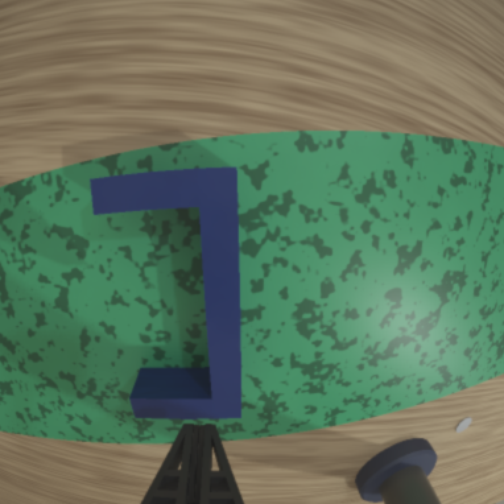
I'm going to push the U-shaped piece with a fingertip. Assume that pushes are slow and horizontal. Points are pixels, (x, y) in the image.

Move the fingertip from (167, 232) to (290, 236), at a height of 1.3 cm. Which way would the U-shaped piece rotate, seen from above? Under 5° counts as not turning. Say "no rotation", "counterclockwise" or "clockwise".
clockwise
